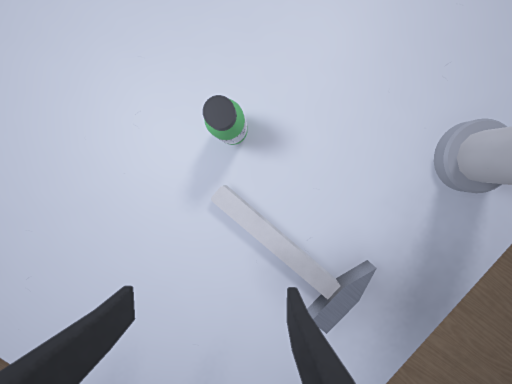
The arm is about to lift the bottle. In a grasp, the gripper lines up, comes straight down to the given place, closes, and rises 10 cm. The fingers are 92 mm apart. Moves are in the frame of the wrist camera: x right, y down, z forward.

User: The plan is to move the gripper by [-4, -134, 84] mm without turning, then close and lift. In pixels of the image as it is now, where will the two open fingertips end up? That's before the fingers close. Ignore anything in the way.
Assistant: [173, 121] and [270, 121]

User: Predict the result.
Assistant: It's held firmly, and lifts cleanly.

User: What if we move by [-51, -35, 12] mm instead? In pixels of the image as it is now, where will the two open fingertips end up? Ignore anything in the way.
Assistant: [65, 242] and [206, 243]

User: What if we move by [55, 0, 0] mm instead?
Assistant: [224, 303] and [377, 305]
